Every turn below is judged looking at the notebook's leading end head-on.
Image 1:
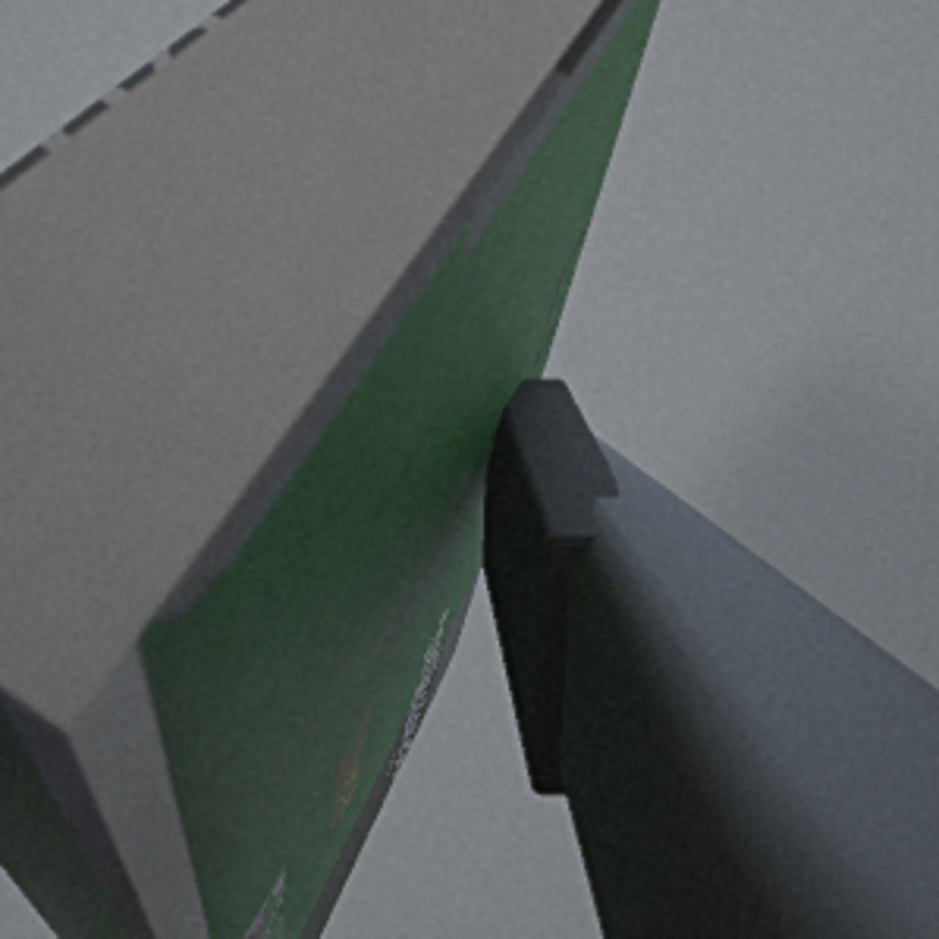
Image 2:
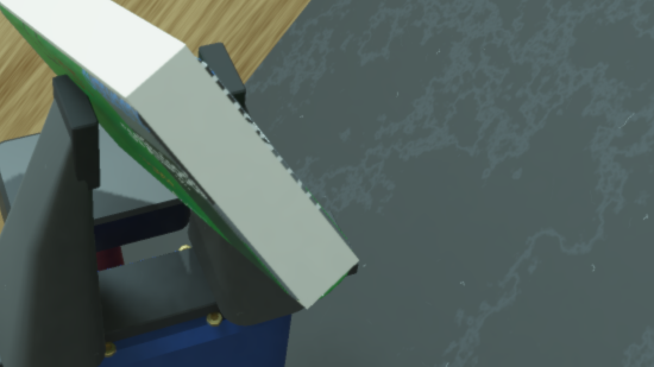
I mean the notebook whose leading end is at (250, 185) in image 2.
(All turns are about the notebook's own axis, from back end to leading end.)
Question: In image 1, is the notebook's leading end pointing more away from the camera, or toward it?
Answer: Away

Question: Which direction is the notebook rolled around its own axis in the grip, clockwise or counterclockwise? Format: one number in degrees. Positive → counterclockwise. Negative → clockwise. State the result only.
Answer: +29

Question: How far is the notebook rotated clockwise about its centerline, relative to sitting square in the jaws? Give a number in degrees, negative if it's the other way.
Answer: -29
